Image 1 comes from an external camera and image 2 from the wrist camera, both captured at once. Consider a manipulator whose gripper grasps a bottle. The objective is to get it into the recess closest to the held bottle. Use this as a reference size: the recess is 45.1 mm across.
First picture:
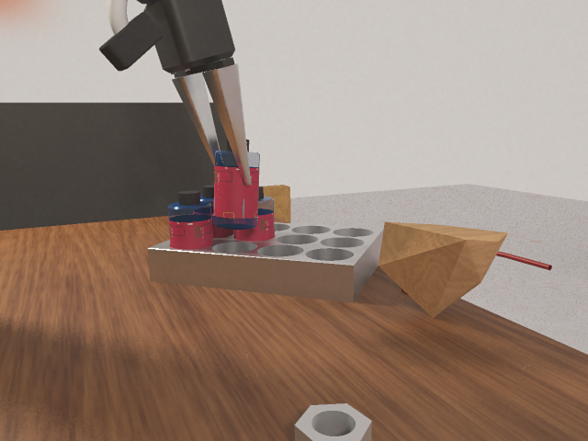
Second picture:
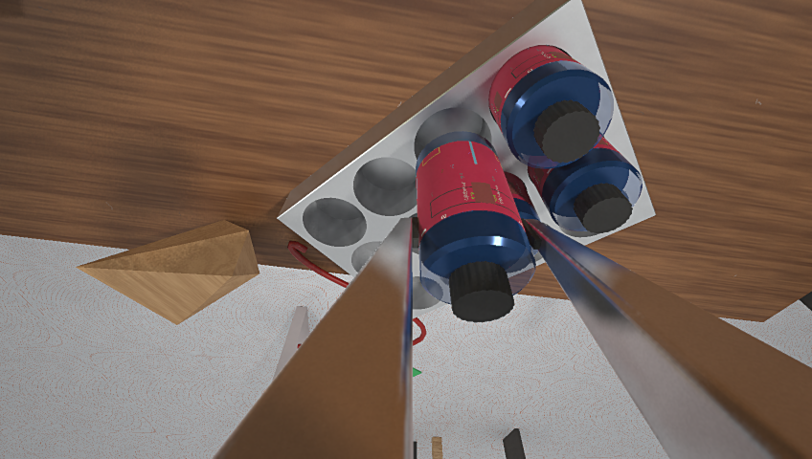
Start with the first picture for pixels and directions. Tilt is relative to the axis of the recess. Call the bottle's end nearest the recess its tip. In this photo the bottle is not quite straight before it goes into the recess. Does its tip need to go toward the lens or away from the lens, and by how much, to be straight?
Away from the lens, 3.2°
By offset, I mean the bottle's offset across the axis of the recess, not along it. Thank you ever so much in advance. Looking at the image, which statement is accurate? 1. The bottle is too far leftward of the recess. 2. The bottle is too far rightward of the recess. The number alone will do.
2
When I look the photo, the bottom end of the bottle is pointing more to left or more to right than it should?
left
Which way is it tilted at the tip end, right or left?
left
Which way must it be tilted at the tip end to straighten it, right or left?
right
